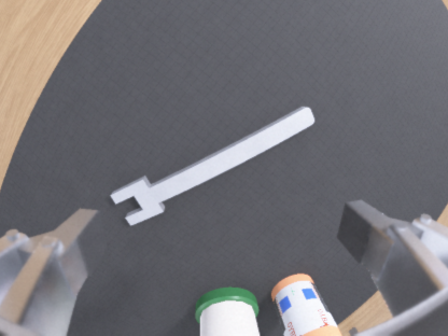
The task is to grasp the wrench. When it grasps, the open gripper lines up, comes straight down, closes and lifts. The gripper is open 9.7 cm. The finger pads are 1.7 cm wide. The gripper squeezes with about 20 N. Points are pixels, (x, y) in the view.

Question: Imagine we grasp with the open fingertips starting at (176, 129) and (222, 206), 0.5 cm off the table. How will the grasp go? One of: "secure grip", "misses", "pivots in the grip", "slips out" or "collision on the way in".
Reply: secure grip
